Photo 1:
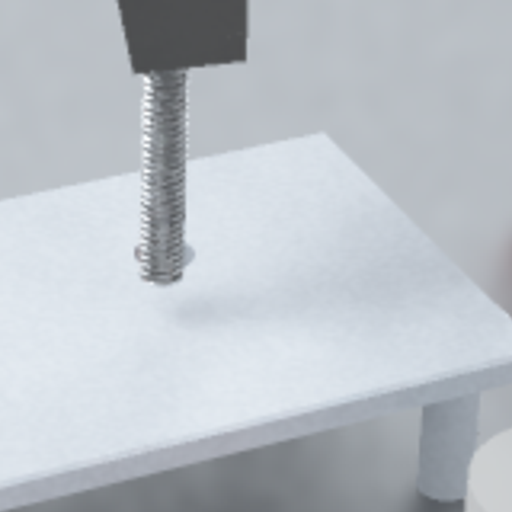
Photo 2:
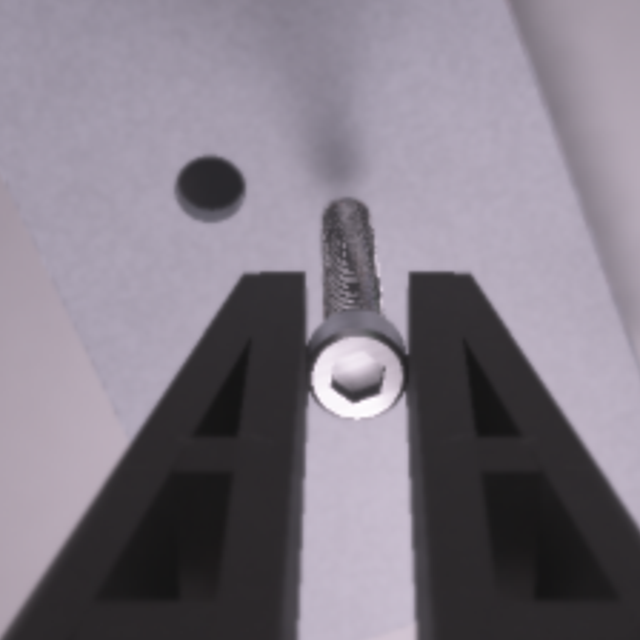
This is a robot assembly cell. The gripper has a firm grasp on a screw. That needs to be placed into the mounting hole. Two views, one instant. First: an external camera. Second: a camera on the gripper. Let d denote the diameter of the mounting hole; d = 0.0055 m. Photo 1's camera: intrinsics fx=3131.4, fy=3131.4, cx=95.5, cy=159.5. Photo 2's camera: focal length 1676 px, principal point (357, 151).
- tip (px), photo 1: (161, 276)
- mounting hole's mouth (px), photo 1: (164, 253)
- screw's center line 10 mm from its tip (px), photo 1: (163, 175)
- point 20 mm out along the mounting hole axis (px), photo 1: (170, 56)
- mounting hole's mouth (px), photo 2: (210, 189)
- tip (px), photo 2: (346, 220)
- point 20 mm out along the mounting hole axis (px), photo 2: (199, 292)
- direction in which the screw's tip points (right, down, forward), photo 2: [-0.03, -0.32, 0.95]
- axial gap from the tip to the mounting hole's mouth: 4.2 mm
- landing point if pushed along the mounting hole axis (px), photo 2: (344, 201)
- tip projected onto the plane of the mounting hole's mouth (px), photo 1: (159, 317)
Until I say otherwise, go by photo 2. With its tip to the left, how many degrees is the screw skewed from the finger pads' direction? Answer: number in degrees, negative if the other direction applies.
+2
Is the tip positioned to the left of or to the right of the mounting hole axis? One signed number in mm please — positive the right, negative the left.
+10.3
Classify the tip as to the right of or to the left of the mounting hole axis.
right
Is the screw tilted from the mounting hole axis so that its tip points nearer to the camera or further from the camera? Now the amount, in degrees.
0 degrees
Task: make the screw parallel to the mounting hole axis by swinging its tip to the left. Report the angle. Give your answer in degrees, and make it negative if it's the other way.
+1
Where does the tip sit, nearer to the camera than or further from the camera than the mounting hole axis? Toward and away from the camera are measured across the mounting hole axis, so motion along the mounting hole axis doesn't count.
further
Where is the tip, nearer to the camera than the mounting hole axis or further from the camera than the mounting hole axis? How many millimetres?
further, 1.0 mm
